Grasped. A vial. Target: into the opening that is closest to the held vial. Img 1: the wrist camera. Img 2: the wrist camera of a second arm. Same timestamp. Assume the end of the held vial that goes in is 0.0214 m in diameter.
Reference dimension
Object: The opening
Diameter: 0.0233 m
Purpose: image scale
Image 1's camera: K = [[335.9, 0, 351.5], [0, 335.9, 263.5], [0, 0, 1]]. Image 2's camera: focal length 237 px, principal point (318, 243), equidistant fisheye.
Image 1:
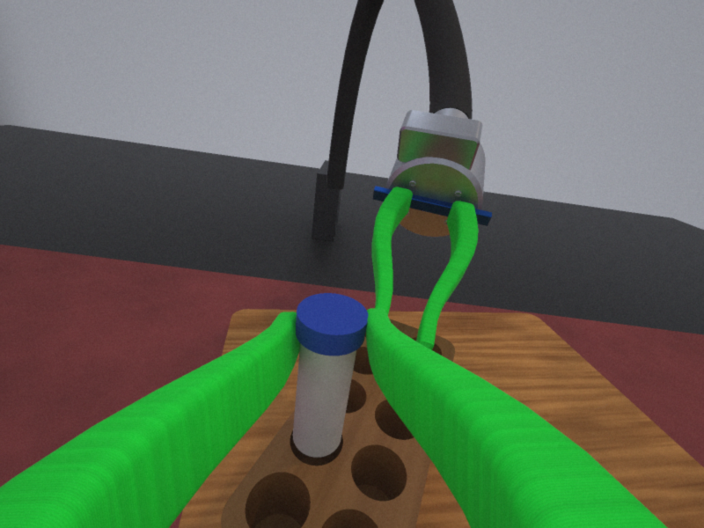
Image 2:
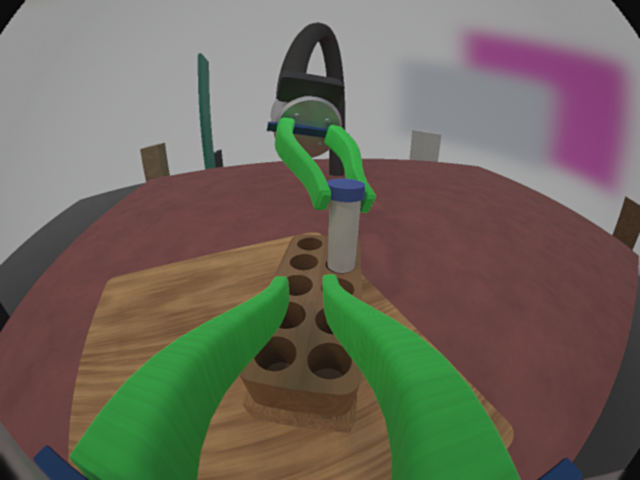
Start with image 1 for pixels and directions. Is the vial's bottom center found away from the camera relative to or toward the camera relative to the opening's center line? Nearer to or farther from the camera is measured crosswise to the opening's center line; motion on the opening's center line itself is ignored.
Away
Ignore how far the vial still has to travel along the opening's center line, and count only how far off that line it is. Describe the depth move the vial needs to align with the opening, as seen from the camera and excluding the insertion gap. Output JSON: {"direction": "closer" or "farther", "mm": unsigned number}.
{"direction": "closer", "mm": 2}
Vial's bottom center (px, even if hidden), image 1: (317, 435)
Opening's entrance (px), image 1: (316, 439)
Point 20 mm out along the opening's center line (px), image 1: (320, 407)
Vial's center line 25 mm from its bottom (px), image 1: (322, 395)
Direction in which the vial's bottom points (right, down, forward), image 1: [-0.13, 0.89, 0.44]
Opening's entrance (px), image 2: (340, 264)
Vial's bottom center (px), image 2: (341, 265)
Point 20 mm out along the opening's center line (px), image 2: (341, 242)
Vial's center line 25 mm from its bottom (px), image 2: (342, 237)
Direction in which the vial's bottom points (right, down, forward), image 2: [-0.01, 0.86, 0.50]
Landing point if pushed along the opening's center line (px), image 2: (341, 265)
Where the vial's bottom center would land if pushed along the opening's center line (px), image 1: (317, 435)
